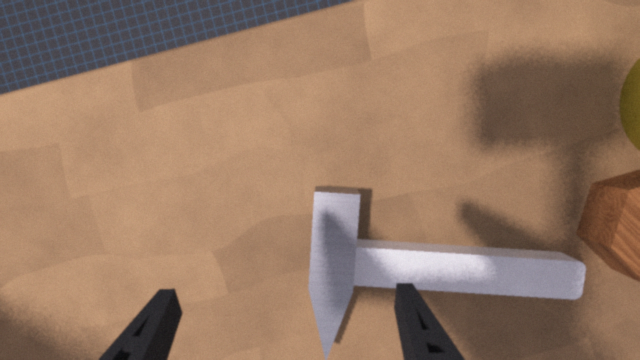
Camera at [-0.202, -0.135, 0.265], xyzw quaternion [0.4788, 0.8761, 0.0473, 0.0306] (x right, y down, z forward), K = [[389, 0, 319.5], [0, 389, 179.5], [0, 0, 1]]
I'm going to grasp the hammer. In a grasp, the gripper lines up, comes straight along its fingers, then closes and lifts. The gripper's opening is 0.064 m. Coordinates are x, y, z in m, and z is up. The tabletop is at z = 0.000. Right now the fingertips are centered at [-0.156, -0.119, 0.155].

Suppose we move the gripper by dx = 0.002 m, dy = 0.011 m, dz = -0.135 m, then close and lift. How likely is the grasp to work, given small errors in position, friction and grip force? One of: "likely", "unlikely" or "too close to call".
likely

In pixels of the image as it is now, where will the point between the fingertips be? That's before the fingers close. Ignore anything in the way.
[320, 222]

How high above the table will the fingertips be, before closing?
0.020 m

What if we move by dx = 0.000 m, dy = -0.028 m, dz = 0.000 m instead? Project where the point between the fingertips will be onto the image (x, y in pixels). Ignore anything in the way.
[206, 249]

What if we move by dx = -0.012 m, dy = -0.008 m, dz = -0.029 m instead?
[293, 227]
